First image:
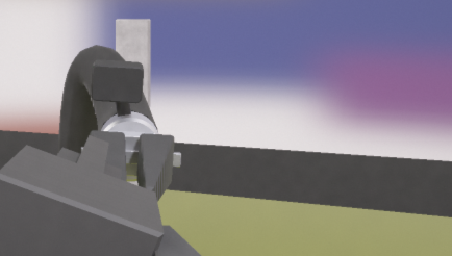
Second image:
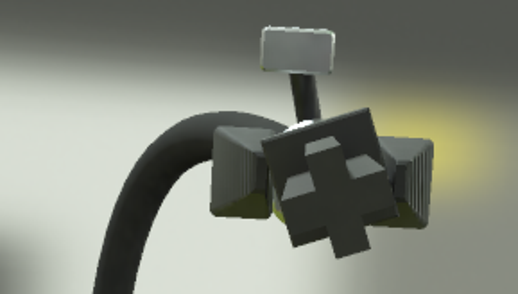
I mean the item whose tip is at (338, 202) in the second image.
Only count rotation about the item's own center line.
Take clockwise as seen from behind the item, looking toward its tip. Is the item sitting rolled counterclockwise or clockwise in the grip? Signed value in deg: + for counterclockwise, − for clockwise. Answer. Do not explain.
-20
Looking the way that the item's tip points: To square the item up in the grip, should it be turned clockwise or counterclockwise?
counterclockwise
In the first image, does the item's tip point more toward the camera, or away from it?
away
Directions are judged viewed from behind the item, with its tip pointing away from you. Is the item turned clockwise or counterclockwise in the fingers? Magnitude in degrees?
20 degrees clockwise
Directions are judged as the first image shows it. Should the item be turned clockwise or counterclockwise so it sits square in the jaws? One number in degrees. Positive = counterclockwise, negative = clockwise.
20
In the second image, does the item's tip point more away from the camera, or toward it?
toward
